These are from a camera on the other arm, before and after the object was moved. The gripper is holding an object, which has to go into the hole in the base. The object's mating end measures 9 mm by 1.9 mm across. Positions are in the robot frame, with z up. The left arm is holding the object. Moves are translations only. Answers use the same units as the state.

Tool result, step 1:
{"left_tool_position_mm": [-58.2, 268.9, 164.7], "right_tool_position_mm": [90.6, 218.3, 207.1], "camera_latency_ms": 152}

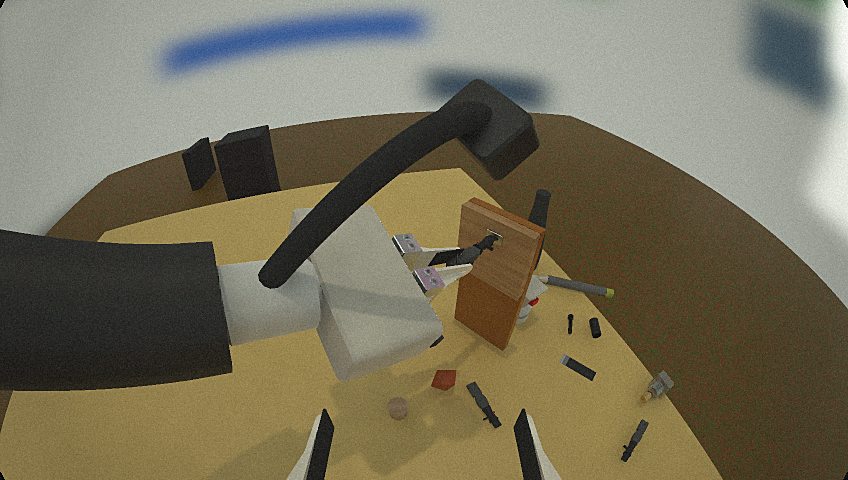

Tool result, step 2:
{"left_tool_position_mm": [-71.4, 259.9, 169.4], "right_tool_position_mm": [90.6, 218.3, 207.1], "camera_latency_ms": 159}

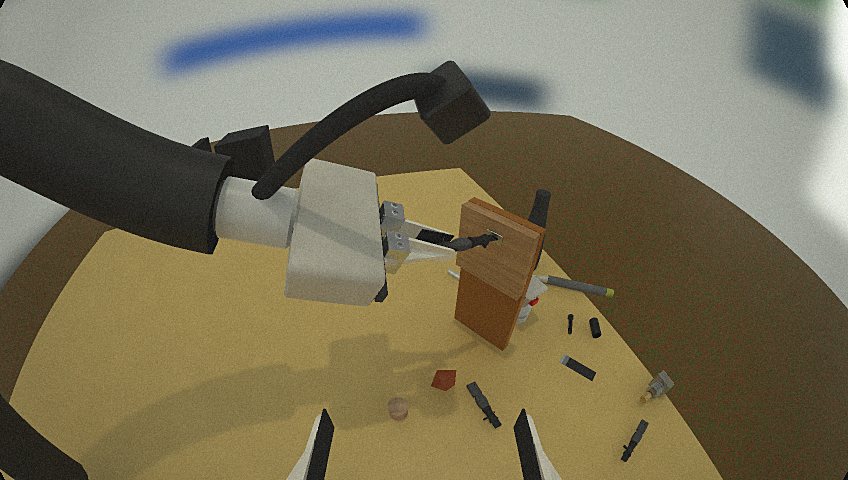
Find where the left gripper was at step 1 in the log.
[-58.2, 268.9, 164.7]

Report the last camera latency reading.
159 ms

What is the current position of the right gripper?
[90.6, 218.3, 207.1]
